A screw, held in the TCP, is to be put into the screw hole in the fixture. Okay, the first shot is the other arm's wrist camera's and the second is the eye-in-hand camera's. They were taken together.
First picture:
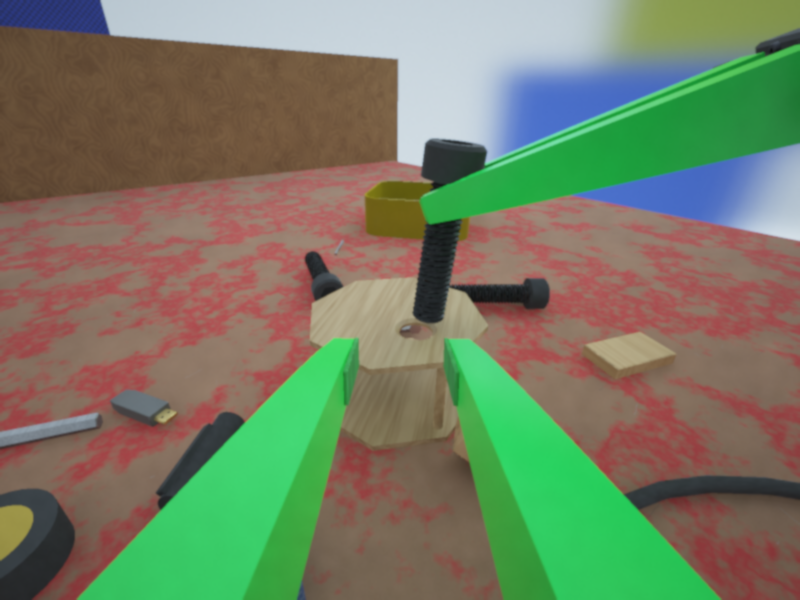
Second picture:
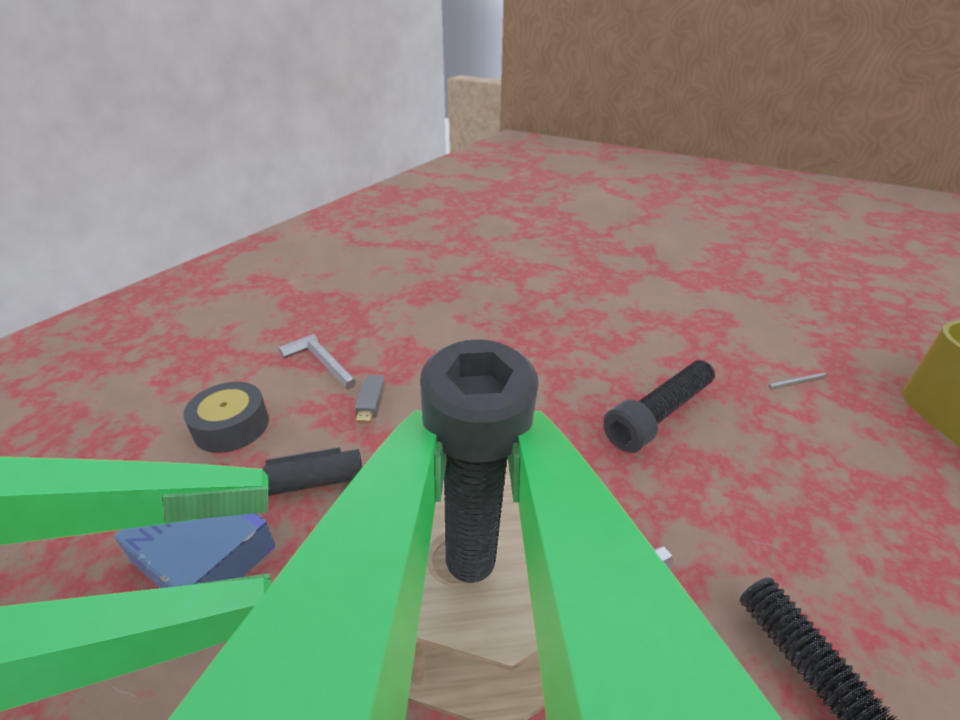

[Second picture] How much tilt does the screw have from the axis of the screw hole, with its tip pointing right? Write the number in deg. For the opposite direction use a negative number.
-1

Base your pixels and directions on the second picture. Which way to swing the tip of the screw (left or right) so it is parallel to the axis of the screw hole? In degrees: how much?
Right, 1 degree

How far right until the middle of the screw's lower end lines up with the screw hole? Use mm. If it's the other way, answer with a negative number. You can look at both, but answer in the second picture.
-4.0

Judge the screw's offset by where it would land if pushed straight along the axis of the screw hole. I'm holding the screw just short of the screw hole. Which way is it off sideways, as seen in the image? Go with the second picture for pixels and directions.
Right.

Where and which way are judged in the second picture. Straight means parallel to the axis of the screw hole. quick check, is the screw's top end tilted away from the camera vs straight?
no

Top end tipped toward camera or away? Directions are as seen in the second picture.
toward

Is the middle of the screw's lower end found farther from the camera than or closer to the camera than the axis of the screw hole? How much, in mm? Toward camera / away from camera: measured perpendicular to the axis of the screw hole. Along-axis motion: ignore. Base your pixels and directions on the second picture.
Closer, 4.9 mm

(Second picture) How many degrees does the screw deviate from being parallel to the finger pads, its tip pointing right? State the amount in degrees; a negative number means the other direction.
-2
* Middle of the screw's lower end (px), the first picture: (428, 315)
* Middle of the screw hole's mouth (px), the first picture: (415, 328)
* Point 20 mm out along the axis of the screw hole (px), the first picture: (417, 292)
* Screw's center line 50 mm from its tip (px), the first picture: (444, 215)
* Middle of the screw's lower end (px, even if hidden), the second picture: (470, 559)
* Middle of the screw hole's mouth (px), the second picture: (458, 556)
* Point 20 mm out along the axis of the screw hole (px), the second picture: (456, 518)
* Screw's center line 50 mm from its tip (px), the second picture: (475, 458)
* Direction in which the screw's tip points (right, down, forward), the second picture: [-0.03, 0.75, 0.66]
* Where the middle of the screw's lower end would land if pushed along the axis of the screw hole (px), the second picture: (470, 570)
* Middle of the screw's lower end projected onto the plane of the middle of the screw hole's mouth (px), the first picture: (427, 326)
